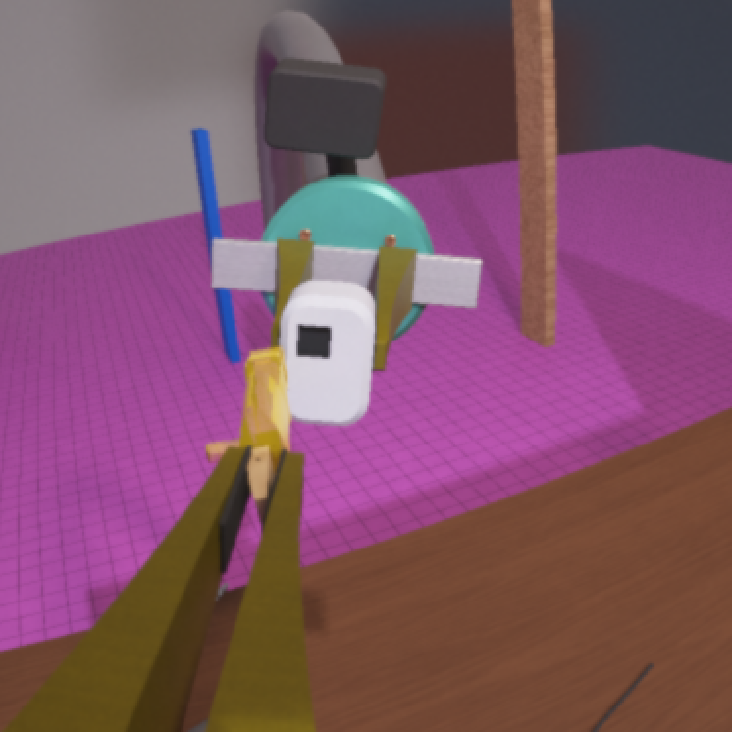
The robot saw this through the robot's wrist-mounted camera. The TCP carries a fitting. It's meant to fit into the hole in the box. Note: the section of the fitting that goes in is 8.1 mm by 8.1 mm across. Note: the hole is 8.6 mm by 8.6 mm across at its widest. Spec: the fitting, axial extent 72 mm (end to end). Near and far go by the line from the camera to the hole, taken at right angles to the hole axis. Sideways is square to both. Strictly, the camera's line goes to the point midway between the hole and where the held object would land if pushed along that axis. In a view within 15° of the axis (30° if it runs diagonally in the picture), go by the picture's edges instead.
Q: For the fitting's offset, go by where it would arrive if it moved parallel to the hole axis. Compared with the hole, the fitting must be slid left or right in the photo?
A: Right

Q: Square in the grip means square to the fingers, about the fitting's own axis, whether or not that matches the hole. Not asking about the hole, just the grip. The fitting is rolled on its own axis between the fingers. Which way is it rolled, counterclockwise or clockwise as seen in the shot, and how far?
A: Counterclockwise, 12°

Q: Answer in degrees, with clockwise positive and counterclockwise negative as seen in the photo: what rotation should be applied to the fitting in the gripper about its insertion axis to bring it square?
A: +12°

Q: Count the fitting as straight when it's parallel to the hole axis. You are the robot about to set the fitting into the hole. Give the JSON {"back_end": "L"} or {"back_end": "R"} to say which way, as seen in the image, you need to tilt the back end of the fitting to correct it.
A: {"back_end": "L"}

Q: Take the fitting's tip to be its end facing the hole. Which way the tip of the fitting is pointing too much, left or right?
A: It points too much to the left.

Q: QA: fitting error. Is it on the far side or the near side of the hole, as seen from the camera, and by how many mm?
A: Far side, 8.7 mm

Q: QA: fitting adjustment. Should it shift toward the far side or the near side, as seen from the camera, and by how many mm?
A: Near side, 8.7 mm

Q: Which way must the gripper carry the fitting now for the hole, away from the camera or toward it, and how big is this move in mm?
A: Toward the camera, 8.7 mm.

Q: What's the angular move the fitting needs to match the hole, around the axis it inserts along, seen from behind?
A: 12 degrees clockwise
